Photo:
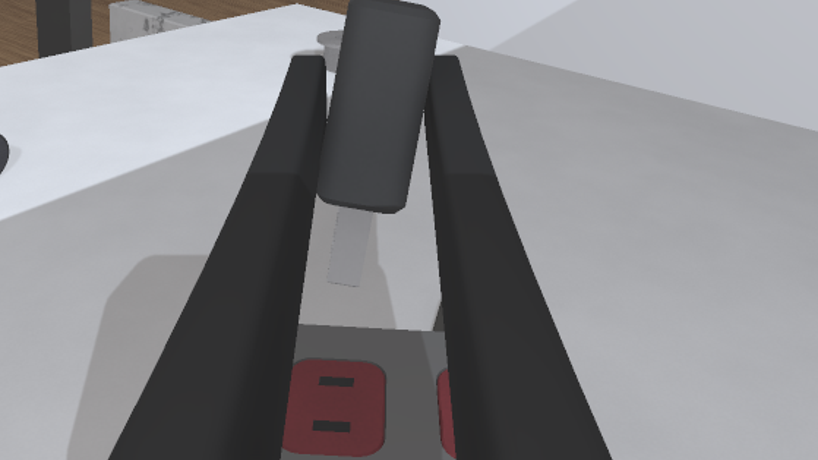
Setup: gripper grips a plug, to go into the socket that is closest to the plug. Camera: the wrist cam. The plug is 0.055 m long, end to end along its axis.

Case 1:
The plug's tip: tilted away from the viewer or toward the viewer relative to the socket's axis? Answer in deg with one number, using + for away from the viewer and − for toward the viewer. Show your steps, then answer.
If it were straight, the plug would be seen about 57° from end-on
It's seen about 68° from end-on
Its top leans 68 - 57 = 11° away from the viewer, so its tip points toward the viewer
Final answer: -11

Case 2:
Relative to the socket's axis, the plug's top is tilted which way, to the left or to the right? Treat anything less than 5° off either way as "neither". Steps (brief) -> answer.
Tip at [343, 271]
50 mm back along its center line: [389, 24]
If it were straight, that would be at [356, 29]
The difference has a component of 33.5 px to the right
At about 5.3 px/mm, that's 33.5 / 5.3 = 6.3 mm
Its top leans asin(6.3 / 50) = 7° that way, so its tip points to the left
Final answer: Right
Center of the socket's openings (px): [334, 403]
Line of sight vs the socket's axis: 49°

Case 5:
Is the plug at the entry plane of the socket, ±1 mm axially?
No
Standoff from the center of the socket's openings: 31.7 mm
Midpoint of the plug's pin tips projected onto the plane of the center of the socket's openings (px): [336, 404]
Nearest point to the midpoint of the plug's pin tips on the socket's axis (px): [341, 270]
